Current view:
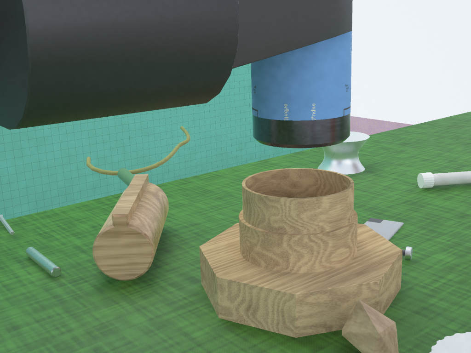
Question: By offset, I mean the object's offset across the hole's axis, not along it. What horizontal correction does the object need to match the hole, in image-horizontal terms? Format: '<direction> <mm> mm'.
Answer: left 1.8 mm
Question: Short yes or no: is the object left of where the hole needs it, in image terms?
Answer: No
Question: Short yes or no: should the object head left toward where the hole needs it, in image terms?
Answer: Yes
